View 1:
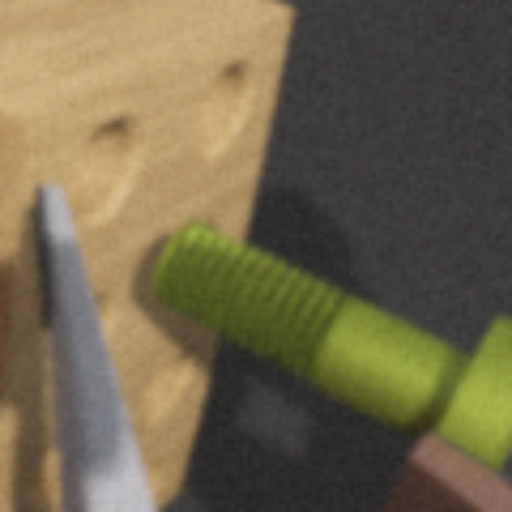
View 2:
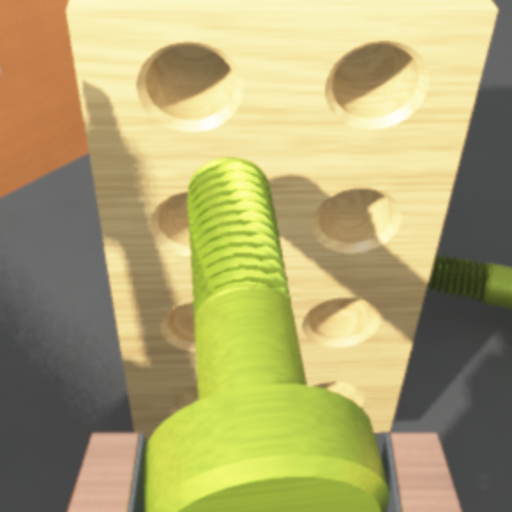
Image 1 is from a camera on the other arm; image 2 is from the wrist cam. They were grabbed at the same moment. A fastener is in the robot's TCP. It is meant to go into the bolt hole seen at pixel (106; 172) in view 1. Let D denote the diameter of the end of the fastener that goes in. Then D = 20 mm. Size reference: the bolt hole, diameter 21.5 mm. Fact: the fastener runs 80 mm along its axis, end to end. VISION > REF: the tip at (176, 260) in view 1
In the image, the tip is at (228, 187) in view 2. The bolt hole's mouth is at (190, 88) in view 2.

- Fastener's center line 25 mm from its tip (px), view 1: (277, 312)
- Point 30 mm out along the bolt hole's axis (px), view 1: (226, 236)
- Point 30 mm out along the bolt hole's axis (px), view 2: (187, 168)
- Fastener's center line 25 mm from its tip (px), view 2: (237, 264)
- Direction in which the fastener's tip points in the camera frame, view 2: [-0.12, -0.62, 0.77]
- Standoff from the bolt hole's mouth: 15.2 mm
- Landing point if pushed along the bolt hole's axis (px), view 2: (227, 148)
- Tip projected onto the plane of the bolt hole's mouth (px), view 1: (121, 229)
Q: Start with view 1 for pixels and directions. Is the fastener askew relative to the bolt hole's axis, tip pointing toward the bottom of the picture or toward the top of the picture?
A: Down
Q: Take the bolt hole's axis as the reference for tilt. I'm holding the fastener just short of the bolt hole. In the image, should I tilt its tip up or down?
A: Up
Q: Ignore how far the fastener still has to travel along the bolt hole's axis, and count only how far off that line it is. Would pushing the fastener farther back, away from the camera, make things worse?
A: Yes
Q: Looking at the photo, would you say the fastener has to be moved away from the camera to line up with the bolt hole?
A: No
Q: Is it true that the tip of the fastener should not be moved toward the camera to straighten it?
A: Yes
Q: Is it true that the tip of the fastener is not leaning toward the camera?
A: No
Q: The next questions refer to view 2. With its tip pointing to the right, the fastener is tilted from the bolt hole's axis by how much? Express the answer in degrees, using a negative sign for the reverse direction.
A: -3
